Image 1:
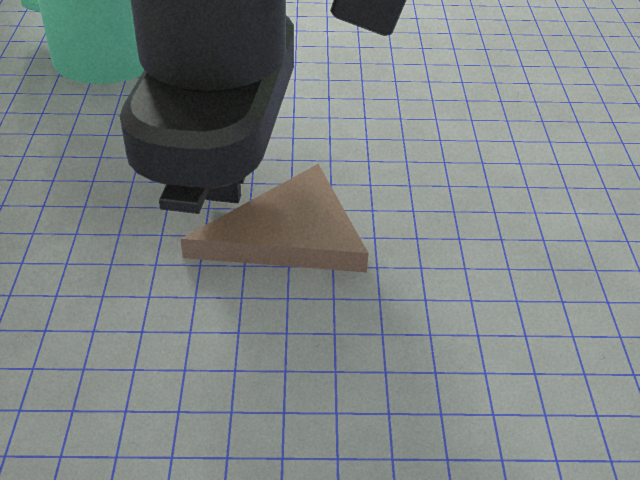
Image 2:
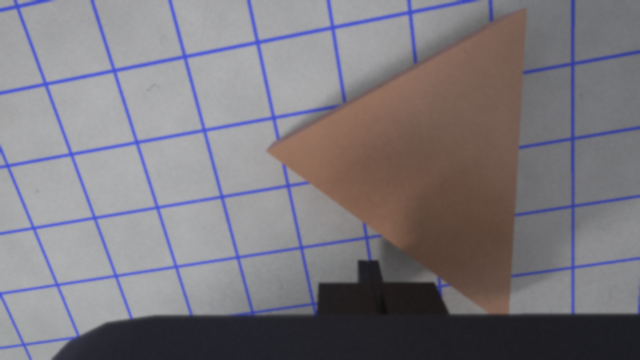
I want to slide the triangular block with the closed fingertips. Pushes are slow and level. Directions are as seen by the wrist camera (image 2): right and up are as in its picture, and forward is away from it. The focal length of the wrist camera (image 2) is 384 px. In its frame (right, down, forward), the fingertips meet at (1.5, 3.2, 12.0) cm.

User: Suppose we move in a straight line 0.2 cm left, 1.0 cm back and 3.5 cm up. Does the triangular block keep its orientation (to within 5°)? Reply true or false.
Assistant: false

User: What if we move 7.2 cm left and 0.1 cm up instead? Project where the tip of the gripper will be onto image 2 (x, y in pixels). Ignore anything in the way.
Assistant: (135, 278)
